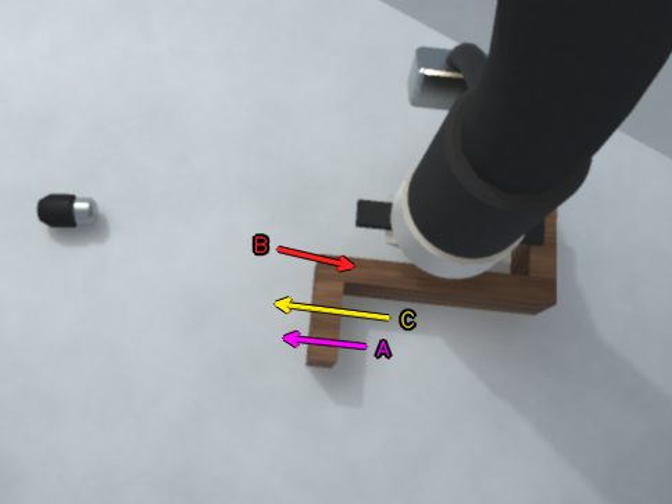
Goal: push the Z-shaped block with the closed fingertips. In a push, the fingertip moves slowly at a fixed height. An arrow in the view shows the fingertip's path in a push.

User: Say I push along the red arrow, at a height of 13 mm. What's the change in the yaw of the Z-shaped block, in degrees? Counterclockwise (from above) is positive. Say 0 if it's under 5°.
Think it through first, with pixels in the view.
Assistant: The push goes from (279, 249) to (351, 266).
In the view, it goes mostly right.
The center of mass is at (430, 285).
The push's line passes through the center of mass.
Pushing right, through the center of mass, slides it with almost no turn.
Answer: 0
